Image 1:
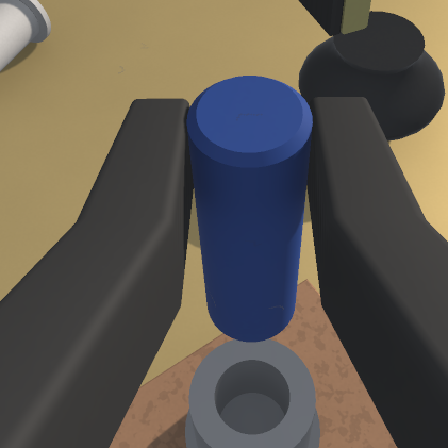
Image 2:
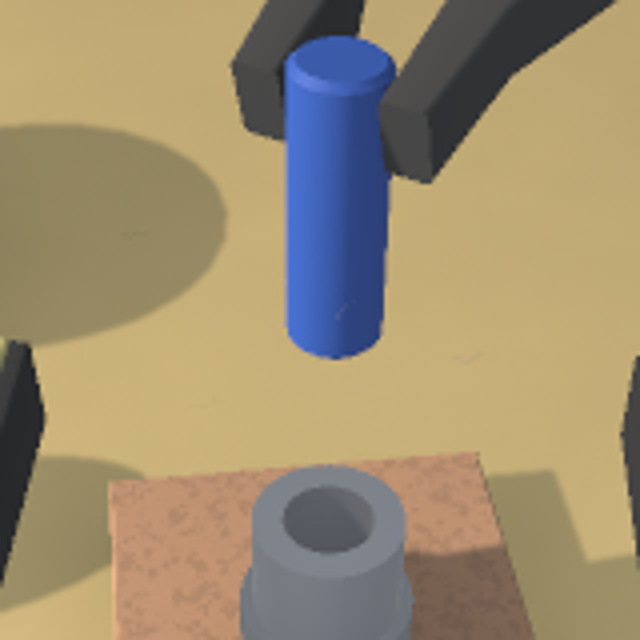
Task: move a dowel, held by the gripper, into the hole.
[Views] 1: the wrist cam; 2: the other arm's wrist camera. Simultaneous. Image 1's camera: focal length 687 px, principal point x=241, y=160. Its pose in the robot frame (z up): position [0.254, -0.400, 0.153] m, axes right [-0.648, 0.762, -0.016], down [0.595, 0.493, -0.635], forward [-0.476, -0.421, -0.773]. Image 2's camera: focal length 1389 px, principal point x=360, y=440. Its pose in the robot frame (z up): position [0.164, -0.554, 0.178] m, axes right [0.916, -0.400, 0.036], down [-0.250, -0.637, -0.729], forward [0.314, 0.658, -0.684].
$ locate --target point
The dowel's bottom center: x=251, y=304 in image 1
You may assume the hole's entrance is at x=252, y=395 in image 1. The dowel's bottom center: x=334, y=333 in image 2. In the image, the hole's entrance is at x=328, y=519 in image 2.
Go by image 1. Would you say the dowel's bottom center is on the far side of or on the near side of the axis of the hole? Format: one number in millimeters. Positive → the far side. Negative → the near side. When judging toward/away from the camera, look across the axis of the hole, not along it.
0.0
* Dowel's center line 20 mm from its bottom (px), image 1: x=250, y=220
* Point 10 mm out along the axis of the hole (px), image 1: x=252, y=373
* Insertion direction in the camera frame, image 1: [0.02, 0.63, 0.77]
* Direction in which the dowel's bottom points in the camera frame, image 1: [0.01, 0.64, 0.77]
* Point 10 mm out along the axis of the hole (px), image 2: x=330, y=469
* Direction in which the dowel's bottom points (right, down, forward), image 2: [-0.03, 0.73, 0.69]
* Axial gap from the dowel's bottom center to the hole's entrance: 34.0 mm
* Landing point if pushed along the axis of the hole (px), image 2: x=329, y=519
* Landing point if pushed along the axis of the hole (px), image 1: x=252, y=395
